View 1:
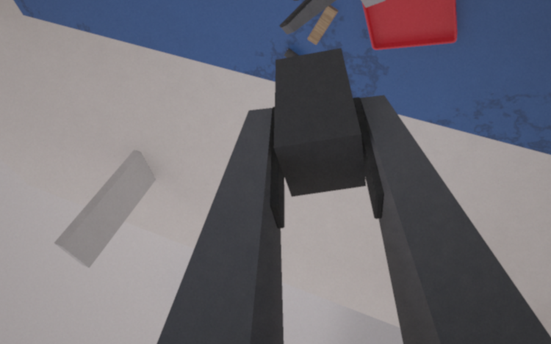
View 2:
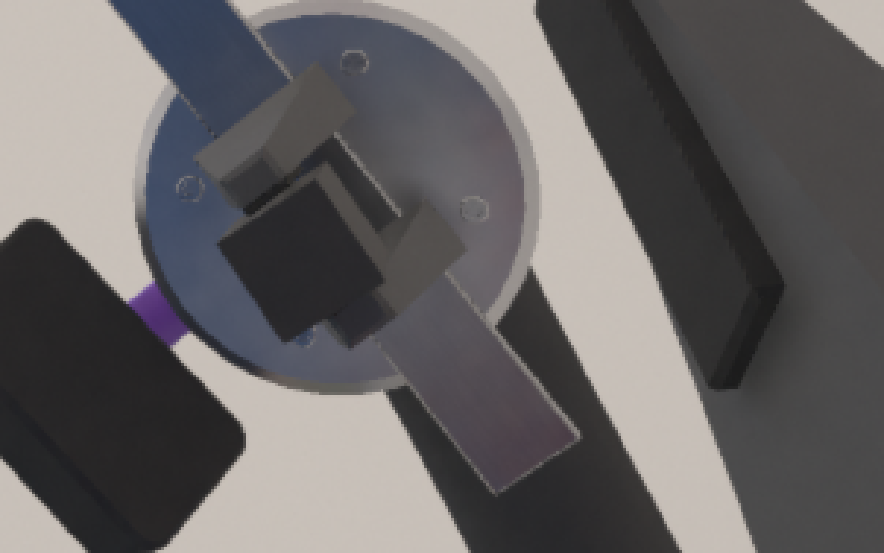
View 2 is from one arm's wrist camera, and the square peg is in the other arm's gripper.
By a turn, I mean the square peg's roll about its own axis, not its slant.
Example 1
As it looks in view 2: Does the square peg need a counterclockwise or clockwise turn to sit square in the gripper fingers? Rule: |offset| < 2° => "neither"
counterclockwise
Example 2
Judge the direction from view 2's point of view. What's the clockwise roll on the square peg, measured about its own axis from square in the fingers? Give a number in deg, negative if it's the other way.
4
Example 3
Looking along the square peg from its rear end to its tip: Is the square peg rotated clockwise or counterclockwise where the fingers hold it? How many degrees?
4° counterclockwise
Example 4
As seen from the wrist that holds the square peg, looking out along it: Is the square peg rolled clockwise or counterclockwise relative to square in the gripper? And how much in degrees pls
4° counterclockwise
